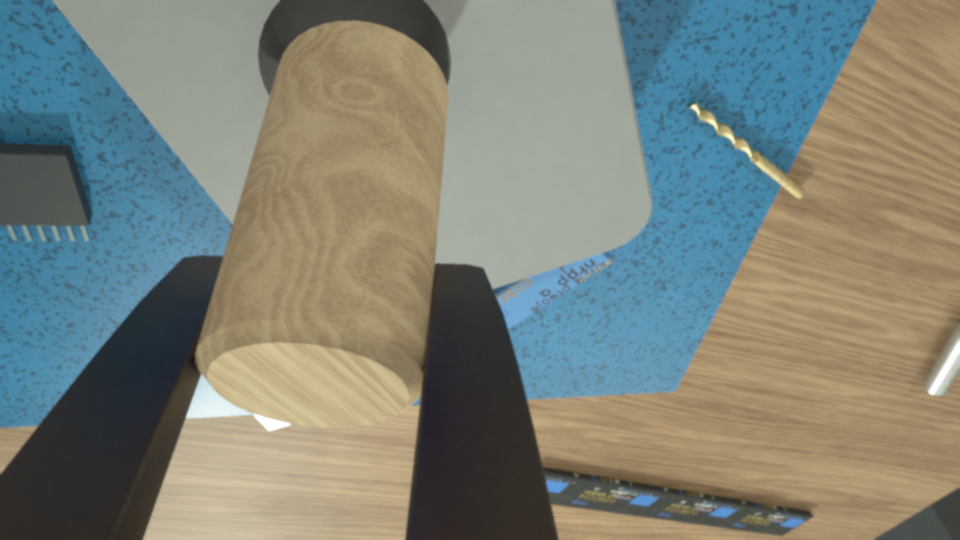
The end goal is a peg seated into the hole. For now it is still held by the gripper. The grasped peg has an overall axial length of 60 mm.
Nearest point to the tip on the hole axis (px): (357, 84)
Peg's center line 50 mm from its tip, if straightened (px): (376, 281)
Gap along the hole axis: 6.3 mm
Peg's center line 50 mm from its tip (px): (322, 324)
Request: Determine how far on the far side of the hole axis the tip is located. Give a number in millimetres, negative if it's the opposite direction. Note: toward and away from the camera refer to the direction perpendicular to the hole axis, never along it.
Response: 0.3
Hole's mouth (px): (356, 66)
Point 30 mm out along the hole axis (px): (361, 161)
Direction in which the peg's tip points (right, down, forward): [0.03, -0.82, 0.57]
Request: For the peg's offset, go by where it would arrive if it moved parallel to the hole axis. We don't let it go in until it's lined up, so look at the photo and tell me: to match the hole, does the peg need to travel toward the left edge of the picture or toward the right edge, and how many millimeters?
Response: Toward the left edge, 1.4 mm
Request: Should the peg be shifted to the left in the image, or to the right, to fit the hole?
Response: It should be shifted to the left.
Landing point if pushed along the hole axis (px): (364, 68)
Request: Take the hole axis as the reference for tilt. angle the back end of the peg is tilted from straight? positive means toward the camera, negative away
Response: -11°
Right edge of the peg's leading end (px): (437, 92)
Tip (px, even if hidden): (365, 85)
